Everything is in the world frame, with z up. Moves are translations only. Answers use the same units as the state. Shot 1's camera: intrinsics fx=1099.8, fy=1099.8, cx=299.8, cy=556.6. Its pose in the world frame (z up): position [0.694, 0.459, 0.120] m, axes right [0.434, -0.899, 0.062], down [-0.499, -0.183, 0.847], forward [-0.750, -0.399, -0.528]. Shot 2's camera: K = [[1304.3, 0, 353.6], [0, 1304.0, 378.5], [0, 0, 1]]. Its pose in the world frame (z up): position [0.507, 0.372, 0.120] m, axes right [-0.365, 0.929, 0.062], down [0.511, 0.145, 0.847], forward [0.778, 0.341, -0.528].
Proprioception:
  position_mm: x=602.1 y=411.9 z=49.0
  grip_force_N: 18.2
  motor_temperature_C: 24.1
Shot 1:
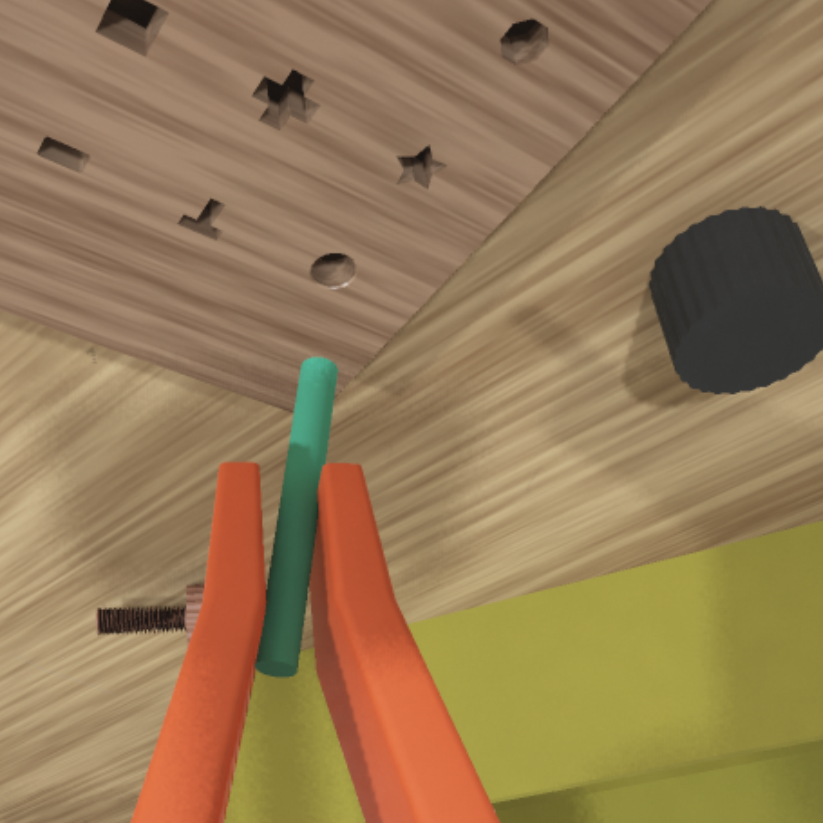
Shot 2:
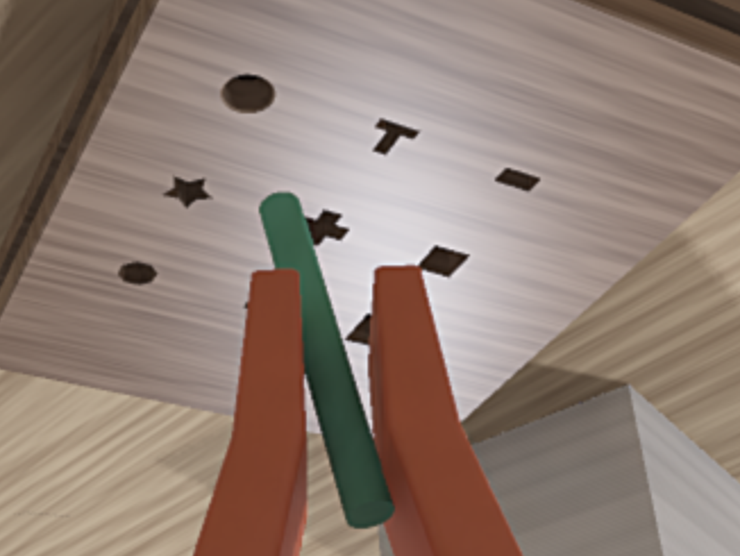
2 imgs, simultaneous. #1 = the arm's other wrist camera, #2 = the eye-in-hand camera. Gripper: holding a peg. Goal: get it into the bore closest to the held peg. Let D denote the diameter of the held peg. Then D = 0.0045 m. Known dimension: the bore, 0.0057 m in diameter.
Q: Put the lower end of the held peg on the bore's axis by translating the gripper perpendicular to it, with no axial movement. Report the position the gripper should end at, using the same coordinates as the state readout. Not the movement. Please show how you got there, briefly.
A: Now at x=602.1 y=411.9 z=49.0
Move by x=1.1 y=-2.8 z=0.0
x: 602.1 + 1.1 = 603.2
y: 411.9 - 2.8 = 409.1
z: 49.0 + 0.0 = 49.0
Answer: x=603.2 y=409.1 z=49.0
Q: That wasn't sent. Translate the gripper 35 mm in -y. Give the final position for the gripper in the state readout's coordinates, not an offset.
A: x=602.1 y=376.9 z=49.0
